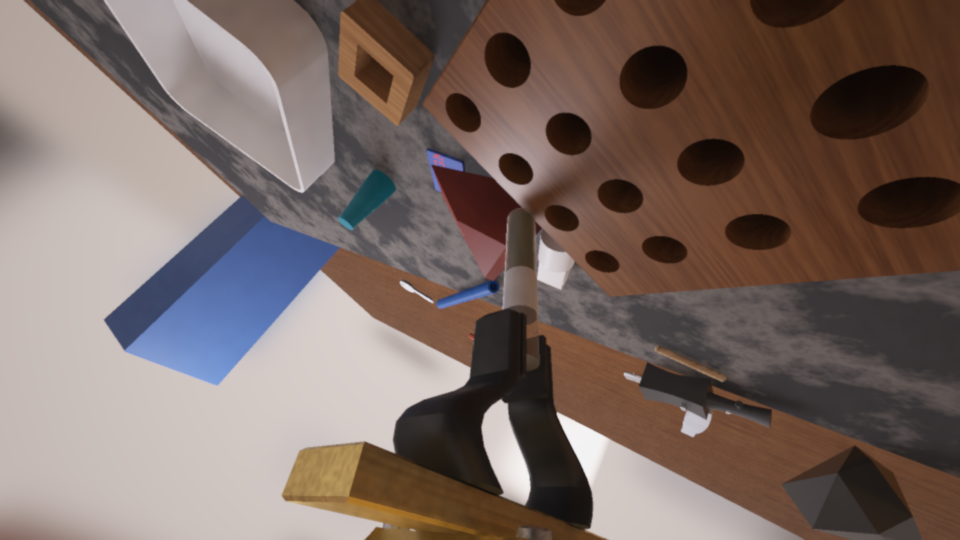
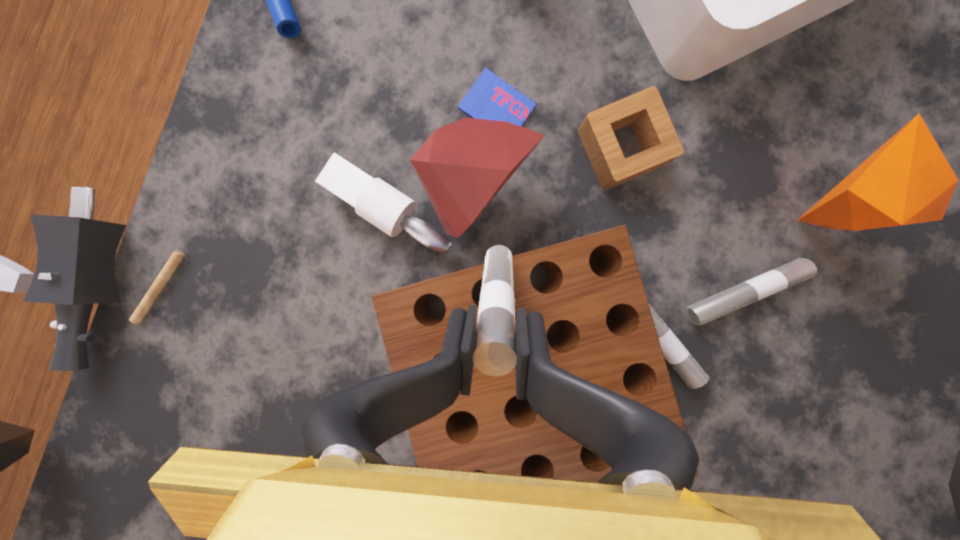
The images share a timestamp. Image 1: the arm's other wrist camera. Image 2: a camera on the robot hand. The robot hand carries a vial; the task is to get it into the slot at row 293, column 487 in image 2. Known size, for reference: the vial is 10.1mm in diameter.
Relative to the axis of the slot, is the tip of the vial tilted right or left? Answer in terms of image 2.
right
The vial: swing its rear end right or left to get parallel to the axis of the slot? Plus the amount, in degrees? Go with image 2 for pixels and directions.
right, 3.8°
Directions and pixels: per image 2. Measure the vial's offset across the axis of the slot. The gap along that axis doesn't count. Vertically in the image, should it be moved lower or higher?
Lower
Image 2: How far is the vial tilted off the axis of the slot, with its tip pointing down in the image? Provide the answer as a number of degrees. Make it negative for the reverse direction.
-28.1
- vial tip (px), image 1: (521,217)
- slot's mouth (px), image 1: (561,218)
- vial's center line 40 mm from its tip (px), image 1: (520,303)
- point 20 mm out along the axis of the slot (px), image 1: (536,262)
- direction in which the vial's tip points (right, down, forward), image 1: [0.10, -0.75, 0.65]
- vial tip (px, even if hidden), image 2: (498,256)
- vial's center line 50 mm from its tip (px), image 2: (495,335)
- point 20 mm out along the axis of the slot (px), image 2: (489,295)
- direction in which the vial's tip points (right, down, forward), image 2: [0.09, -0.46, 0.88]
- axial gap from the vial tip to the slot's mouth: 2.3 mm
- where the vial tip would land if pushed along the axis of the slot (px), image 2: (498,256)
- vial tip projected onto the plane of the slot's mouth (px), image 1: (524,213)
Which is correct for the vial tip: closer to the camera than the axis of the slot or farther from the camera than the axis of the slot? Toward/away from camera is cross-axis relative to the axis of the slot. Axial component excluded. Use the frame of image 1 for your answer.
farther
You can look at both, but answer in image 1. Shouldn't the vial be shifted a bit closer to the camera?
Yes
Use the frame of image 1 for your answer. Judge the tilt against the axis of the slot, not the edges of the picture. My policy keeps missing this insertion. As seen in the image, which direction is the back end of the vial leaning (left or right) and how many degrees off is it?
Right, 20.9 degrees
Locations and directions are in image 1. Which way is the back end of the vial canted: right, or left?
It's canted right.
